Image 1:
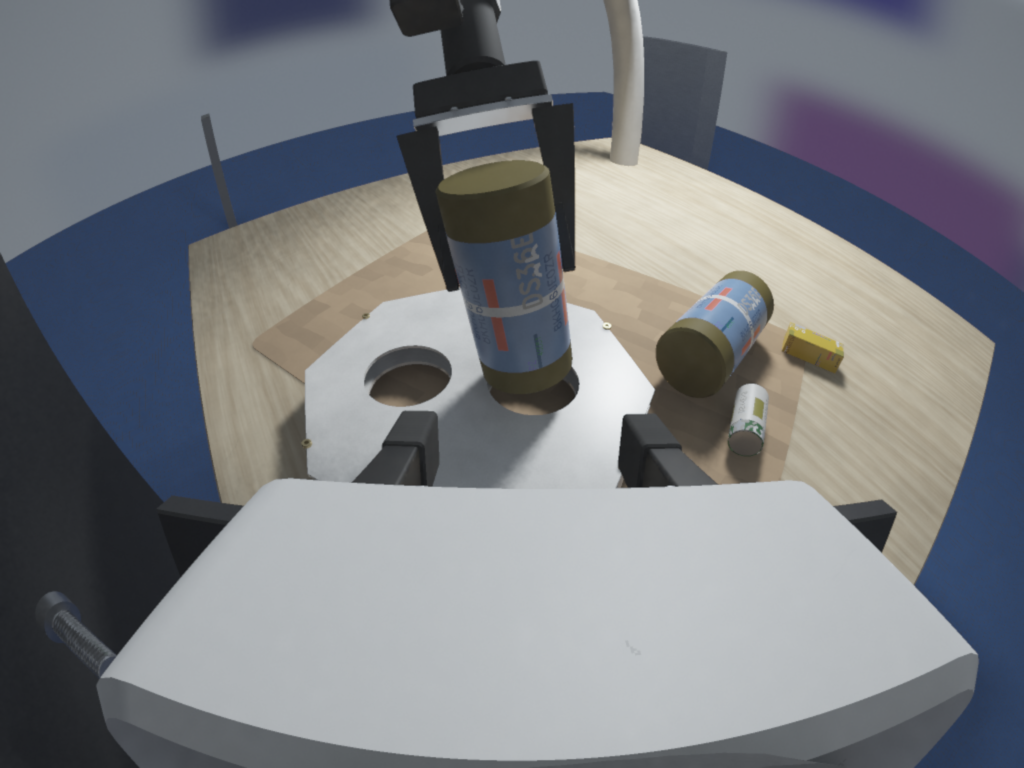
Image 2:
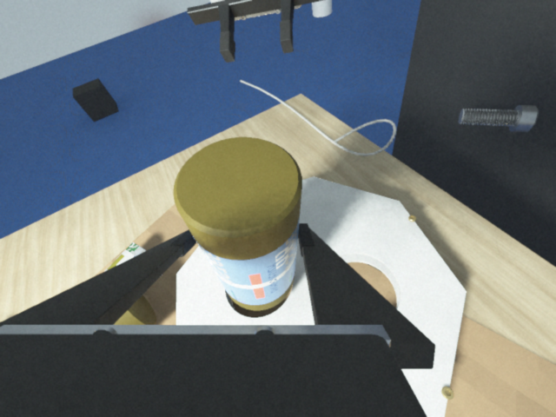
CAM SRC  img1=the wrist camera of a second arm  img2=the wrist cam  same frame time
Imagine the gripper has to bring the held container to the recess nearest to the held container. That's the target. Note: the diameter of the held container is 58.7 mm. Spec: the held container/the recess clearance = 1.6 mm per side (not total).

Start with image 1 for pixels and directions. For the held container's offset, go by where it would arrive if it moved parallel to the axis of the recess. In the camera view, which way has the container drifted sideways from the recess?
To the left
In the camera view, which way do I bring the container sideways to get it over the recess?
To the right
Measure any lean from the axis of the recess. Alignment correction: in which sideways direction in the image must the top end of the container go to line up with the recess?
Right
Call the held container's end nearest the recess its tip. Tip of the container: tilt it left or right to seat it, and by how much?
Left by 10°
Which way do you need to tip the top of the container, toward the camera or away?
toward
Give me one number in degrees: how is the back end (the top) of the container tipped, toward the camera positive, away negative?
-2°
